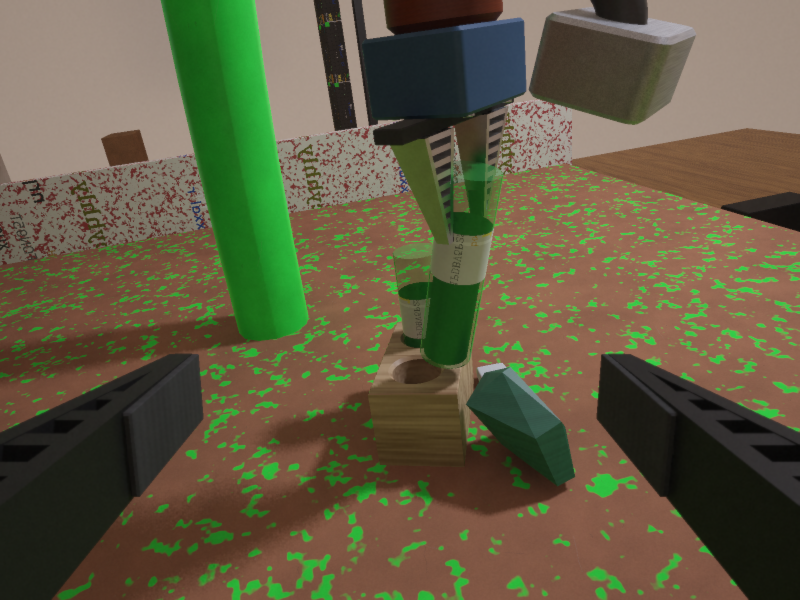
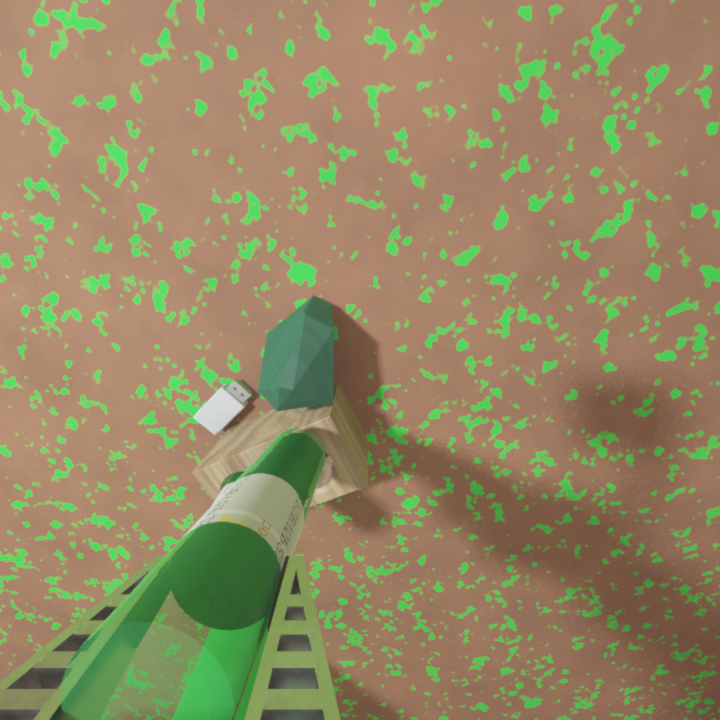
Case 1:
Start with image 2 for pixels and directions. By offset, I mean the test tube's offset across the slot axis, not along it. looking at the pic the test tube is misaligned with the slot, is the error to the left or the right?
to the left

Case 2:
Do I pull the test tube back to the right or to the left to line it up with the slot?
right

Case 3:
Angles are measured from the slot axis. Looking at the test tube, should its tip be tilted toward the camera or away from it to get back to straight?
toward

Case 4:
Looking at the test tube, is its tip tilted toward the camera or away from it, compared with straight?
away

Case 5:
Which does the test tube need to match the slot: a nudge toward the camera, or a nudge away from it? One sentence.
It needs a nudge away from the camera.

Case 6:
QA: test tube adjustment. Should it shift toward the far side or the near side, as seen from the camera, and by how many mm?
Far side, 17 mm

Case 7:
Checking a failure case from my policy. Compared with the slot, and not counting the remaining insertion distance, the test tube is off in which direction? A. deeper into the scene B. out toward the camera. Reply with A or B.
B

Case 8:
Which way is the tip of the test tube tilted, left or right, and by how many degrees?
Right, 5 degrees

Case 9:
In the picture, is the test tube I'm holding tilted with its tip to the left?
No
